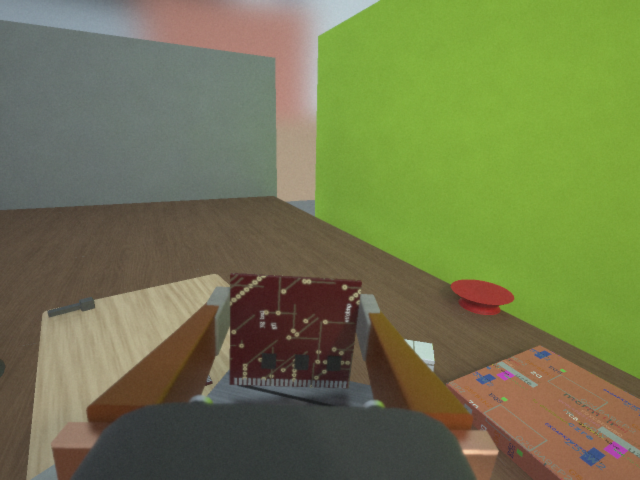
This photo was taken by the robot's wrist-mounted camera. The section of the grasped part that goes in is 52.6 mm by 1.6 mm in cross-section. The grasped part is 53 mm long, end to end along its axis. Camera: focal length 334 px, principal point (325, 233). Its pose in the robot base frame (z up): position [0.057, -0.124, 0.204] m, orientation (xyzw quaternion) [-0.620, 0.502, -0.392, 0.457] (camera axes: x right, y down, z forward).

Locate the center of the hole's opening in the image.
(292, 397)

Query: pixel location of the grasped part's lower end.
(290, 385)

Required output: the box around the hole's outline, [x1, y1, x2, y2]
[237, 383, 351, 412]

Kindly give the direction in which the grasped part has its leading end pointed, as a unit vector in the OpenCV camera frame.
[-0.08, 0.96, 0.28]

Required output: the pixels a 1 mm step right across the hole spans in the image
2.3

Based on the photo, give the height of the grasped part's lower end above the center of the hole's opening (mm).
3 mm

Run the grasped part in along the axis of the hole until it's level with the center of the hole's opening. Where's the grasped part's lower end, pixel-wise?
(290, 391)

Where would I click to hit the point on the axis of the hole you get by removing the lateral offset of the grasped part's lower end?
(292, 390)

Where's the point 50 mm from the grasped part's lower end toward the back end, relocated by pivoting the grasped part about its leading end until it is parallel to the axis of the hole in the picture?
(289, 282)

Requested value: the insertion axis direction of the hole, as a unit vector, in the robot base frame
[0.00, 0.00, -1.00]

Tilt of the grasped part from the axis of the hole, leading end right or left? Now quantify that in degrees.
left, 3 degrees

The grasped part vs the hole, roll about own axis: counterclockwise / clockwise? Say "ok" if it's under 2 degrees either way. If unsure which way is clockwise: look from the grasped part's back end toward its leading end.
counterclockwise

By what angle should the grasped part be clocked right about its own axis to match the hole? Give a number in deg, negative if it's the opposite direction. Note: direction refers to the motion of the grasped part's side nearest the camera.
-19

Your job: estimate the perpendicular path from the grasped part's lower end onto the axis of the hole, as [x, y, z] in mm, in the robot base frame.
[-2.8, -1.8, 0.0]

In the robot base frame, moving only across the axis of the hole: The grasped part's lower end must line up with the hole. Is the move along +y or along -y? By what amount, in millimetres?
-y, 2 mm

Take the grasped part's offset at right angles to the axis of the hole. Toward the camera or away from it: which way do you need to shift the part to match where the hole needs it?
Toward
